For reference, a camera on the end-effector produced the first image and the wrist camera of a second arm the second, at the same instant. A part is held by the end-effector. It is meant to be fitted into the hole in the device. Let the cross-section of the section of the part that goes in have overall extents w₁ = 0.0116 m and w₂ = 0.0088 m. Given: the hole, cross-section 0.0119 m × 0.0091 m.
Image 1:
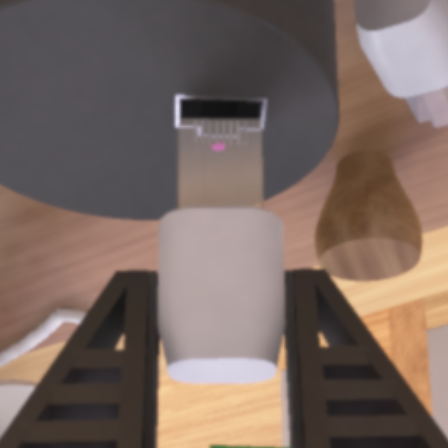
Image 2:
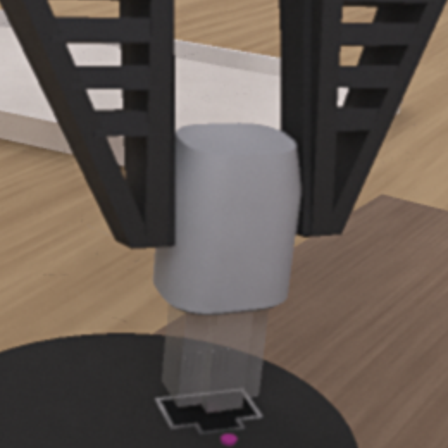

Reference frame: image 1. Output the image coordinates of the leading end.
[220, 129]
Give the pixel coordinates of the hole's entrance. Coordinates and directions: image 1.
[220, 113]
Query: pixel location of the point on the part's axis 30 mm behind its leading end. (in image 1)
[222, 328]
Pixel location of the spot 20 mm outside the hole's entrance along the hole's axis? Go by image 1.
[220, 238]
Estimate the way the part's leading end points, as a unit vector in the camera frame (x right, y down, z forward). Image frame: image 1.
[-0.02, -0.97, 0.26]
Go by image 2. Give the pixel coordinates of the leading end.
[209, 389]
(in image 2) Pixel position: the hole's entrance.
[208, 407]
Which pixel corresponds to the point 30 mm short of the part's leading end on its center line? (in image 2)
[231, 183]
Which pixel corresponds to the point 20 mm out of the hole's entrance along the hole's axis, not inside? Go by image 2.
[219, 272]
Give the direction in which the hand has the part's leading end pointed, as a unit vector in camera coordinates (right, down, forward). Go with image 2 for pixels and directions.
[-0.11, 0.94, 0.31]
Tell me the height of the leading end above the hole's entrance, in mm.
2.8 mm
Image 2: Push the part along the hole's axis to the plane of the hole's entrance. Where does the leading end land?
[208, 407]
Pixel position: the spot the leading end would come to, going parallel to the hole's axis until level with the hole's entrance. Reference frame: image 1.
[220, 113]
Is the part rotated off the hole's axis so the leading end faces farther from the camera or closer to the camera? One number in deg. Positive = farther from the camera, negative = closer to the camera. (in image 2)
+2
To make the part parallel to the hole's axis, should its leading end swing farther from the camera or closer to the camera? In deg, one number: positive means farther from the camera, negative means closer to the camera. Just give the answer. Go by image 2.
-2
